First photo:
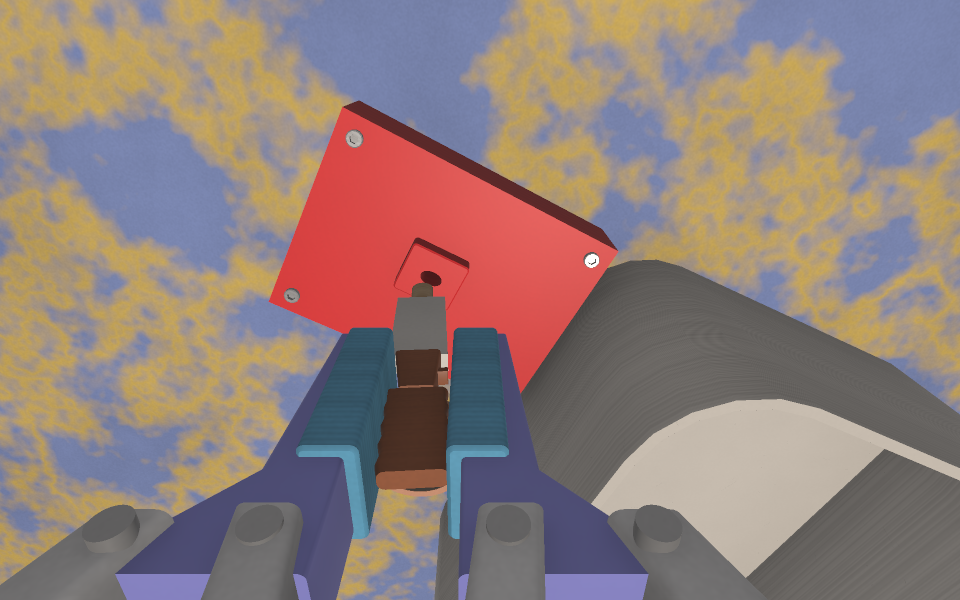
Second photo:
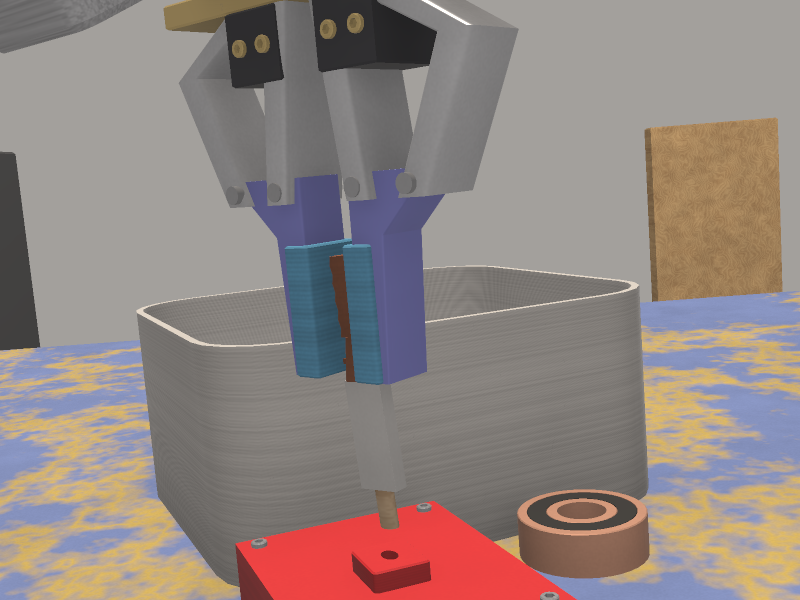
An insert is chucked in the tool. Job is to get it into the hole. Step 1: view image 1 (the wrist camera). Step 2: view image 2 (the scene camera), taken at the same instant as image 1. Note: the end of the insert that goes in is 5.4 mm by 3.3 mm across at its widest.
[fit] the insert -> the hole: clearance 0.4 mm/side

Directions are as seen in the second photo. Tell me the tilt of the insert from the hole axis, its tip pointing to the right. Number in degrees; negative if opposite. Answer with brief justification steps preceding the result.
Tip at (390, 526)
30 mm back along its center line: (371, 406)
If it were straight, that would be at (380, 406)
The difference has a component of 9.1 px to the left
At about 4.19 px/mm, that's 9.1 / 4.19 = 2.2 mm
Its rear end leans asin(2.2 / 30) = 4° that way, so its tip points to the right
Answer: 4

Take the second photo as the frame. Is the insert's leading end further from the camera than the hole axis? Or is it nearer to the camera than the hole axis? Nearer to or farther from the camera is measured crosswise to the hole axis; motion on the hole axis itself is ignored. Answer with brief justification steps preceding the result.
The second photo: tip at (390, 526), hole at (389, 555)
The first photo: tip at (422, 288), hole at (430, 278)
Let g be the gap along the axis, d the offset away from the second photo's camera, and s the offset to the right in the second photo
s ≈ 0.7 mm
In the second photo it looks 6.6 mm out along the axis: 0.93 g + 0.37 d = 6.6
In the first photo it looks -1.6 mm across the axis (right is positive): 0.82 d - 0.58 s = -1.6
Solving: g = 7.7 mm, d = -1.5 mm
Answer: Nearer

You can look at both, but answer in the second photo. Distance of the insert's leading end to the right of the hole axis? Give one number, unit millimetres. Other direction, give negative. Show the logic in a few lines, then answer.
Tip at (390, 526), hole at (389, 555)
Gap along the axis ≈ 7.7 mm
Pushed straight in, it lands at (392, 557)
Its miss has a component of 2.8 px to the right
Scale that way ≈ 4.1 px/mm
Offset = 2.8 / 4.1 = 0.7 mm
Answer: 0.7

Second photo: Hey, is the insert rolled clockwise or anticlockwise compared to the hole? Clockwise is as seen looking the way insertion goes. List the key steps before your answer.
Across its tip, its midline runs from (382, 525) to (398, 528)
Matched to the hole, that would run from (386, 524) to (394, 529)
So it's rolled about 27° anticlockwise
Answer: Anticlockwise

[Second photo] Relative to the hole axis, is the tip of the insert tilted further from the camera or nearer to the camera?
Nearer

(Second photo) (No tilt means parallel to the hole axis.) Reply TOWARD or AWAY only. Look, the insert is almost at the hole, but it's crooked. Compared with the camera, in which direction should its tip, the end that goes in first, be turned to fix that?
AWAY

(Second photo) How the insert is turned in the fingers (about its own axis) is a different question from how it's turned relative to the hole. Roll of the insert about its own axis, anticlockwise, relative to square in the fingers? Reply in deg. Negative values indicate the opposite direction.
0
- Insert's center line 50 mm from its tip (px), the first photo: (416, 405)
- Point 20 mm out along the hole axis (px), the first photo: (424, 312)
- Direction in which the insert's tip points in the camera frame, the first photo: [-0.07, -0.41, 0.91]
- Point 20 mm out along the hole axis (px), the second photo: (383, 476)
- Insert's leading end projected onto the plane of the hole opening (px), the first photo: (425, 276)

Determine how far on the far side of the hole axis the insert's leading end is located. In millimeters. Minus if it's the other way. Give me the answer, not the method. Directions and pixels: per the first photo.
-0.3

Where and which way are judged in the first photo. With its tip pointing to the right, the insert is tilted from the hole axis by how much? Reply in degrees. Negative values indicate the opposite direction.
-4
